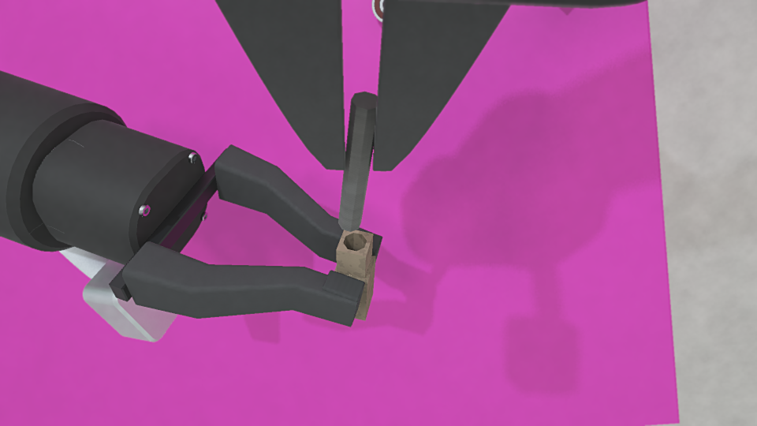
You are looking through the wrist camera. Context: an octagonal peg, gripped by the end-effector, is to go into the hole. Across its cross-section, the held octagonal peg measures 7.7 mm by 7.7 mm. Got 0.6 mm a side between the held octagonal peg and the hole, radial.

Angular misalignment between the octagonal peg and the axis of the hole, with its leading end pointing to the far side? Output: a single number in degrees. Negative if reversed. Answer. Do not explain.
2
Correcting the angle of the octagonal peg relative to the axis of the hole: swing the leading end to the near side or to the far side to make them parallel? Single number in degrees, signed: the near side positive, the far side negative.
2
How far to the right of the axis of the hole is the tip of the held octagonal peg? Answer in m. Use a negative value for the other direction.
-0.0021
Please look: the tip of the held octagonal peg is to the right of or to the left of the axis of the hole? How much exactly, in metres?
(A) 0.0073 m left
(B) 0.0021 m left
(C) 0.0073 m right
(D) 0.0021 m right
B
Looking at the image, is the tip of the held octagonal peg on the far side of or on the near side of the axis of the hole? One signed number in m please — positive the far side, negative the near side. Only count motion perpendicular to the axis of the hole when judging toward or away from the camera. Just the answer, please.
-0.0065
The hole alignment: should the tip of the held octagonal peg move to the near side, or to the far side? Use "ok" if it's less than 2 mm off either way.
far side
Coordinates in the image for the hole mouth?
[355, 241]
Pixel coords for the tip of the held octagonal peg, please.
[349, 222]
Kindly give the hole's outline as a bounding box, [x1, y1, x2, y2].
[343, 233, 366, 250]
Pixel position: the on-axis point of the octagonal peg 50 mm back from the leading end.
[364, 109]
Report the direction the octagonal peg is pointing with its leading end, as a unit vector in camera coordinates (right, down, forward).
[-0.13, 0.65, 0.75]
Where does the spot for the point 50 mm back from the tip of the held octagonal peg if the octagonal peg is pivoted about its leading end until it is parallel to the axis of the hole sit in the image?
[350, 104]
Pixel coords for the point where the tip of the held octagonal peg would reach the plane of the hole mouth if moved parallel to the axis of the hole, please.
[349, 254]
